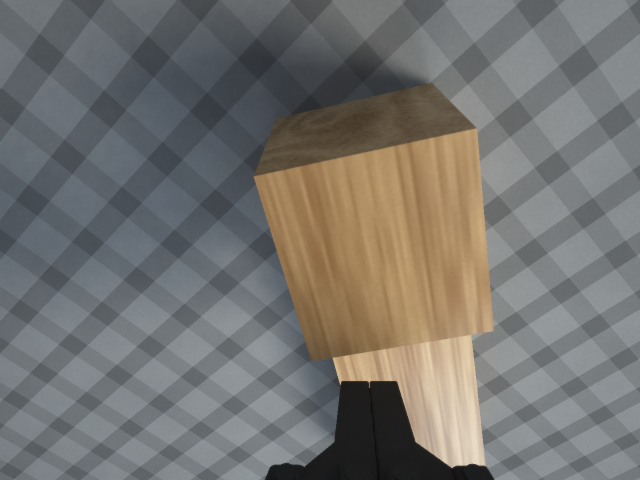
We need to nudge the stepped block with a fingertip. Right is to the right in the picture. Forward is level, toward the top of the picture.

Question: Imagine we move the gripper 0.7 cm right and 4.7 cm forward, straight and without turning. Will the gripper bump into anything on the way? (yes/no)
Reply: yes

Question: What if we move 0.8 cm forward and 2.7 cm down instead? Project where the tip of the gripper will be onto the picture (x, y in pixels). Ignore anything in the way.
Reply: (363, 320)

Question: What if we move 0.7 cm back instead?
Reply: (367, 419)

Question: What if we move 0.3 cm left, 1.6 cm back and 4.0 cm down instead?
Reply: (350, 349)

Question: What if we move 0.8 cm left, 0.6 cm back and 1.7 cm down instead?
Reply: (339, 374)

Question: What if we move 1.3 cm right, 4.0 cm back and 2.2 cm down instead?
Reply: (395, 438)
